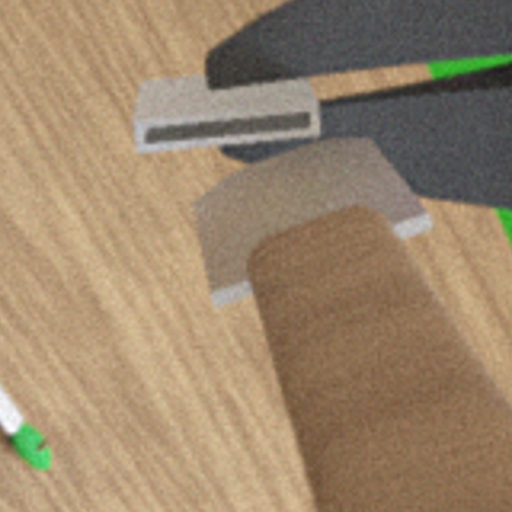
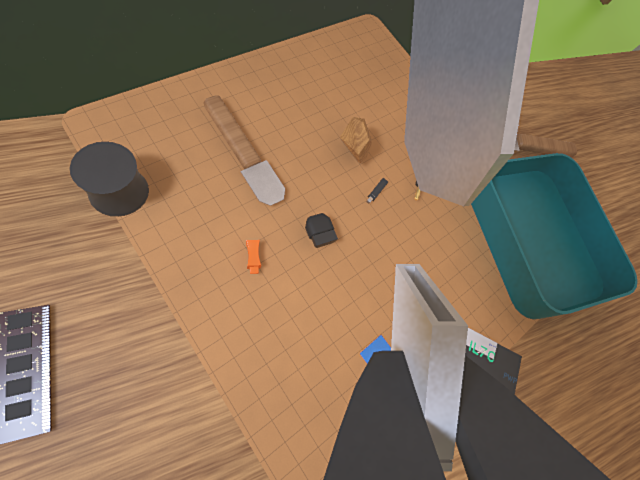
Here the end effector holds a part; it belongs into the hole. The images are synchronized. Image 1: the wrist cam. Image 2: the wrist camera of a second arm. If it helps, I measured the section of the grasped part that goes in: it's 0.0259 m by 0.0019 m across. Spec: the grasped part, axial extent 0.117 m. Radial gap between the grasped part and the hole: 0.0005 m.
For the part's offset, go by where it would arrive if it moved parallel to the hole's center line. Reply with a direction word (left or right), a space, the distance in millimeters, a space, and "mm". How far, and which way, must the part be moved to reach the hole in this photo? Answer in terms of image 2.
left 1.7 mm

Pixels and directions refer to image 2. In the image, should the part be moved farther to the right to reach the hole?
No

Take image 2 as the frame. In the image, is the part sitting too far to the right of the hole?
Yes

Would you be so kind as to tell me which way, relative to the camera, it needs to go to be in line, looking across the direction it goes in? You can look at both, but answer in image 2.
Away from the camera

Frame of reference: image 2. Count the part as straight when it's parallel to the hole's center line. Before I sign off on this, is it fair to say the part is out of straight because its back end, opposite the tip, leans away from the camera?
No

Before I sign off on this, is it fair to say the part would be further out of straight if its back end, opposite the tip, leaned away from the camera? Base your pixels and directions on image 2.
No
